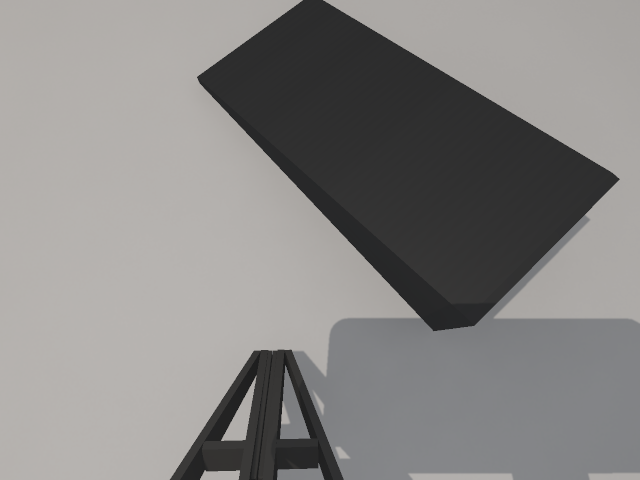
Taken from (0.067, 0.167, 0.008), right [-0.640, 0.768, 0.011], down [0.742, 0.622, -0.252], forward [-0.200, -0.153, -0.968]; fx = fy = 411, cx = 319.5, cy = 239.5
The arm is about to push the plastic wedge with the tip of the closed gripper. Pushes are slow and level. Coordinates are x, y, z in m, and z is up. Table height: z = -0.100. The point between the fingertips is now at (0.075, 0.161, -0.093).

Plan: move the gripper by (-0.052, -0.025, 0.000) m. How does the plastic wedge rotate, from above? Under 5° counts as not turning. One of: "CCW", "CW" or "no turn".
CW

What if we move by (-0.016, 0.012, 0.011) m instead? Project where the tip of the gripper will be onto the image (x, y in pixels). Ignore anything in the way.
(358, 334)

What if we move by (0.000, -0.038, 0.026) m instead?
(110, 227)
